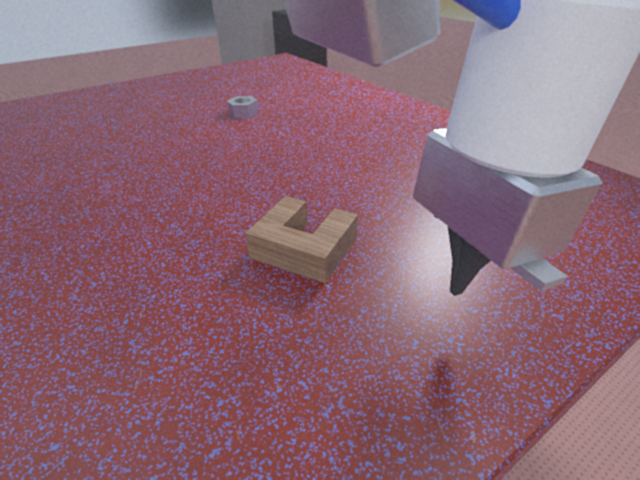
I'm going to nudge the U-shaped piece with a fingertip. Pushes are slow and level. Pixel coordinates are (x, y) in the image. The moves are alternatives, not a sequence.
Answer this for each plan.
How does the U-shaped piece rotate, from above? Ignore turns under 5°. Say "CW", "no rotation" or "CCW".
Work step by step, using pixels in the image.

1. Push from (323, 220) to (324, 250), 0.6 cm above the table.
Center of mass: (301, 238)
Looking along the push, its line passes 1.9 cm left of the center of mass.
Pushing on the left turns it clockwise.
Answer: CW

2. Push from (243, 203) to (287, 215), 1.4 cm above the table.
Center of mass: (301, 238)
Looking along the push, its line passes 2.3 cm left of the center of mass.
Pushing on the left turns it clockwise.
Answer: CW

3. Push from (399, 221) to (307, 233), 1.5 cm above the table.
Center of mass: (301, 238)
Looking along the push, its line passes 0.3 cm right of the center of mass.
The fingertip meets that side 38° from head-on, so it slides along it, and the force ends up right of the center of mass.
That turns it counterclockwise.
Answer: CCW

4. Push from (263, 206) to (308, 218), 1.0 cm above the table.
Center of mass: (301, 238)
Looking along the push, its line passes 3.2 cm left of the center of mass.
Pushing on the left turns it clockwise.
Answer: CW

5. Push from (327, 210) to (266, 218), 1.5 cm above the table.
Center of mass: (301, 238)
Looking along the push, its line passes 3.3 cm right of the center of mass.
Pushing on the right turns it counterclockwise.
Answer: CCW
